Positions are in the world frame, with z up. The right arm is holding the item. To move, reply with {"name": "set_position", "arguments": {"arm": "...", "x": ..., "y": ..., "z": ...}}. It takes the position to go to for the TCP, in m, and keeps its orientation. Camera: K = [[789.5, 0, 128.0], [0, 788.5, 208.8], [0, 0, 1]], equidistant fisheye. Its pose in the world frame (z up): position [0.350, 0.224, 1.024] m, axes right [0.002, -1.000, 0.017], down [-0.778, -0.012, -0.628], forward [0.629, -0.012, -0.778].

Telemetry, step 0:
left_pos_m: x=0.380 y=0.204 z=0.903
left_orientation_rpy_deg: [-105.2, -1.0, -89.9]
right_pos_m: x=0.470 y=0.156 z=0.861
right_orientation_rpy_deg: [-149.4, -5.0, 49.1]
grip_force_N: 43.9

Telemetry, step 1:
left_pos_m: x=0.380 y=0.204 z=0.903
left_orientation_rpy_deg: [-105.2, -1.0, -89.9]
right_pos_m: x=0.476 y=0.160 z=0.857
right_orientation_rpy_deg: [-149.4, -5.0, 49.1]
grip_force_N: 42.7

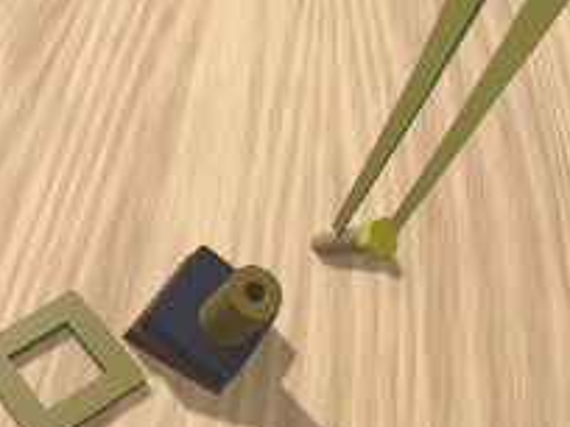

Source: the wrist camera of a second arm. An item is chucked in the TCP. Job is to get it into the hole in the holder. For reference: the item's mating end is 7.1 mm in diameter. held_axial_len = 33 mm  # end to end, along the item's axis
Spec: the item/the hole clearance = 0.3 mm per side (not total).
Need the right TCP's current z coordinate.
0.857 m

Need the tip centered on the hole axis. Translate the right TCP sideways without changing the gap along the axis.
{"name": "set_position", "arguments": {"arm": "right", "x": 0.478, "y": 0.161, "z": 0.858}}

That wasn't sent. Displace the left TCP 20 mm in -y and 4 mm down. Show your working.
Now at x=0.380 y=0.204 z=0.903
Move by x=0.000 y=-0.020 z=-0.004
x: 0.380 + 0.000 = 0.380
y: 0.204 - 0.020 = 0.184
z: 0.903 - 0.004 = 0.899
Answer: {"name": "set_position", "arguments": {"arm": "left", "x": 0.380, "y": 0.184, "z": 0.899}}
